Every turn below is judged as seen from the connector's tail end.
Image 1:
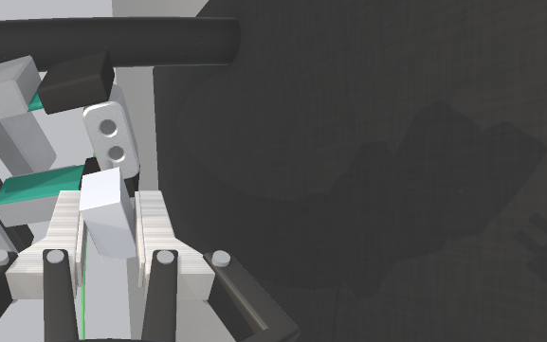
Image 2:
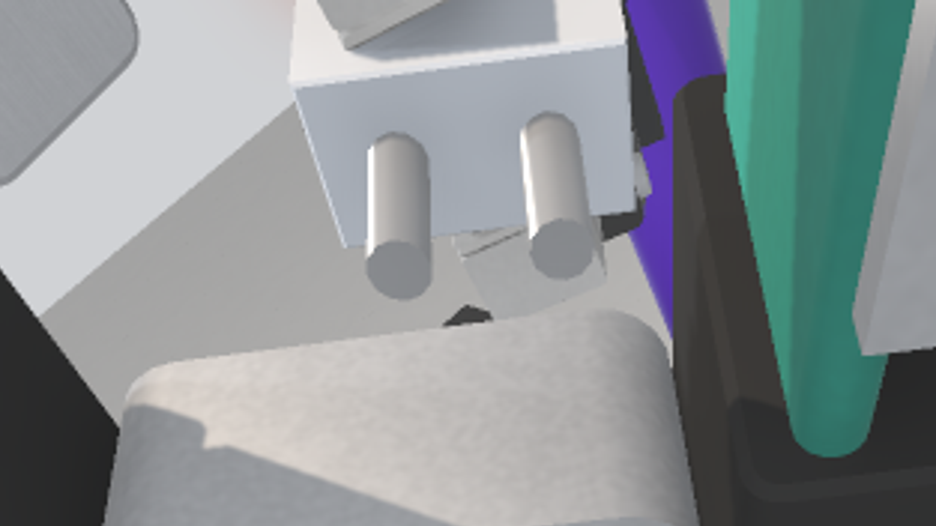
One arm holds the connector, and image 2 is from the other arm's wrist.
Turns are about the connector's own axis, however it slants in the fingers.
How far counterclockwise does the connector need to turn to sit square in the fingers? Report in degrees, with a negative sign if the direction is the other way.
-16.2
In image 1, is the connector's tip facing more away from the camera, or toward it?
away
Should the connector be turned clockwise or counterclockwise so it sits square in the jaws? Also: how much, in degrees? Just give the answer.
16.2° clockwise
